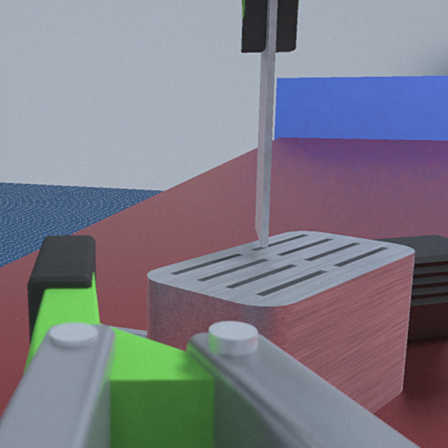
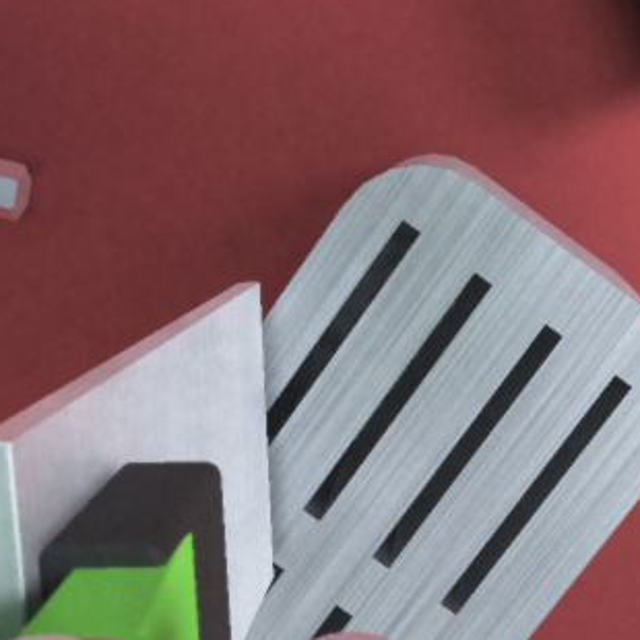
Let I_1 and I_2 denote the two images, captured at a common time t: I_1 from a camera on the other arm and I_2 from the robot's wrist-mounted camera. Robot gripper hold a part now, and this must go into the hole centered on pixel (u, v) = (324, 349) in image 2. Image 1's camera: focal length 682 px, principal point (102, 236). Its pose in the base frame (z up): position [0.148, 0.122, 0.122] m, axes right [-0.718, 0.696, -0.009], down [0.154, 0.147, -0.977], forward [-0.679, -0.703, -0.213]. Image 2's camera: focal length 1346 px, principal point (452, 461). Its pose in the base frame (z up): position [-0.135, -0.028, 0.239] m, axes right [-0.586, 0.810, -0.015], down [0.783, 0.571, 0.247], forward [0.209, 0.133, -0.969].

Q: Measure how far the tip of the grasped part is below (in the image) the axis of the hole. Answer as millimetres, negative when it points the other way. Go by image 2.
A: 10.6
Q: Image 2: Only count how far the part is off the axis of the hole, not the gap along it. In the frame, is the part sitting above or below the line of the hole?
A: Below
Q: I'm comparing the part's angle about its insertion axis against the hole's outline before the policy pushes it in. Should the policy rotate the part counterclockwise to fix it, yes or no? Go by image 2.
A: No.
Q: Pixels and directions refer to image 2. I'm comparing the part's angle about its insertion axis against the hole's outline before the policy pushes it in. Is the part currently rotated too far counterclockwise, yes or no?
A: Yes.
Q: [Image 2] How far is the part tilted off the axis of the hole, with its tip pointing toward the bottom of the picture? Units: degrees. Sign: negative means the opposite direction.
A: 1
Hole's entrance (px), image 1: (281, 242)
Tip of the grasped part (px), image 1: (261, 236)
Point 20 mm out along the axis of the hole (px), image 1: (283, 194)
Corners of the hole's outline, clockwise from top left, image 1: (250, 249), (303, 234), (309, 235), (256, 250)
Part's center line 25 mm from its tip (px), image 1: (263, 175)
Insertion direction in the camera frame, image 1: [0.01, 0.98, 0.21]
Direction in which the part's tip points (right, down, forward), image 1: [0.01, 0.98, 0.20]
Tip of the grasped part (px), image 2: (257, 433)
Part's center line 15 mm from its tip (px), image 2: (237, 458)
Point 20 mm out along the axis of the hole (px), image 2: (306, 377)
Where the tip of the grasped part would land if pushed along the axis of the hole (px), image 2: (262, 426)
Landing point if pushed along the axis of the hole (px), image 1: (260, 247)
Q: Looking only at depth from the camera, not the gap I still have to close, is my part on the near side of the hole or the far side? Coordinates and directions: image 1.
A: It's on the near side.
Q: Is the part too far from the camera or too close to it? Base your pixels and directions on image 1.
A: Too close to the camera, by 11.2 mm.
